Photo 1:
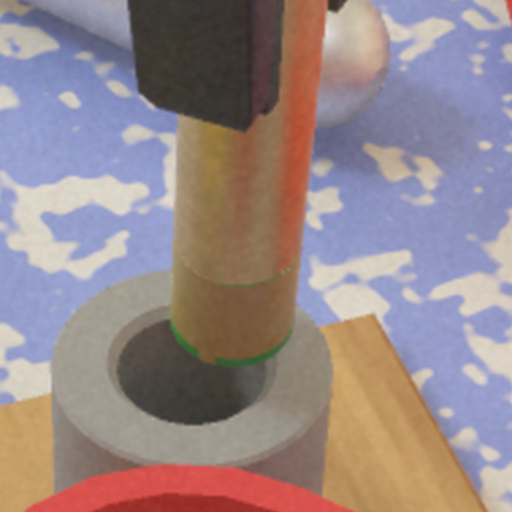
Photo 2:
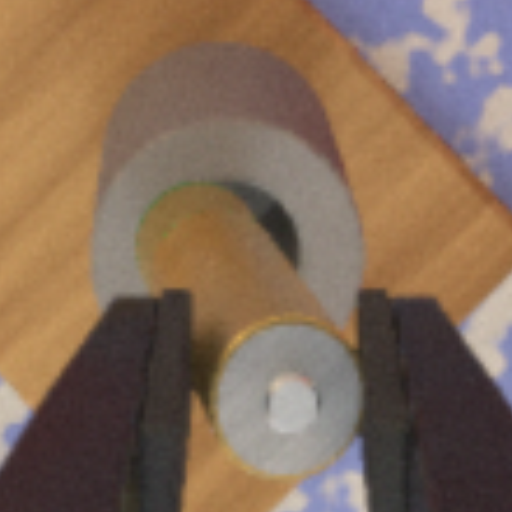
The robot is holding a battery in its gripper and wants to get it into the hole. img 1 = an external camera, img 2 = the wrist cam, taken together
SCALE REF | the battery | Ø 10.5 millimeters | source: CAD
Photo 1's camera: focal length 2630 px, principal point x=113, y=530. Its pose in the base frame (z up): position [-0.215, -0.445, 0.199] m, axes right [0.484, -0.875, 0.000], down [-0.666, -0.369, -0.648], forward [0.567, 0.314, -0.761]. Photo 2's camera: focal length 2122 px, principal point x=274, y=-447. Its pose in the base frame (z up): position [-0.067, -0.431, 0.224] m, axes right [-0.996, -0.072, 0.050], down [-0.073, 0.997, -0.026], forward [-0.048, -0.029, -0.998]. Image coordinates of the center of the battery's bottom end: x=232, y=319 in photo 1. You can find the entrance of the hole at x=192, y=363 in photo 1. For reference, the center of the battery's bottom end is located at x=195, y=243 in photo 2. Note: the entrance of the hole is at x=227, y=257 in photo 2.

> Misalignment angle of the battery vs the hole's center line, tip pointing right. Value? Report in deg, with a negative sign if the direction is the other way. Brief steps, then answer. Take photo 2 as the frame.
Tip at x=195, y=243
30 mm back along its center line: x=253, y=340
If it were straight, that would be at x=200, y=369
The difference has a component of 54.9 px right
At about 14.1 px/mm, that's 54.9 / 14.1 = 3.9 mm
Its back end leans asin(3.9 / 30) = 7° that way, so its tip points left
=> -7

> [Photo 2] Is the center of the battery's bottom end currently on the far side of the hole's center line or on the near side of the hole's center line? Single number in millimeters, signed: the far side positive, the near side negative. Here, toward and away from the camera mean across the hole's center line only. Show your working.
Photo 2: tip at x=195, y=243, hole at x=227, y=257
Photo 1: tip at x=232, y=319, hole at x=192, y=363
Let g be the gap along the axis, d the offset away from photo 2's camera, and s the offset to the right in photo 2
s ≈ -2.7 mm
In photo 2 it looks -1.4 mm out along the axis: 0.29 g + 0.96 d + 0.02 s = -1.4
In photo 1 it looks 3.8 mm out along the axis: 0.7 g + 0.23 d - 0.68 s = 3.8
Solving: g = 3.6 mm, d = -2.5 mm
=> -2.5

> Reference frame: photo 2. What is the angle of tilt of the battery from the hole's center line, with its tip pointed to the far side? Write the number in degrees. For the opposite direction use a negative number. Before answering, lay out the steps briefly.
If it were straight, the battery would be seen about 17° from end-on
It's seen about 15° from end-on
Its back end leans 17 - 15 = 2° to the near side, so its tip points to the far side
=> 2
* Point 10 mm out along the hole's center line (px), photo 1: x=194, y=277
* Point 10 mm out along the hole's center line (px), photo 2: x=231, y=294
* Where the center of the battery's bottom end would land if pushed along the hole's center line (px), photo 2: x=194, y=230
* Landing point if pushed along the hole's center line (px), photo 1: x=230, y=349
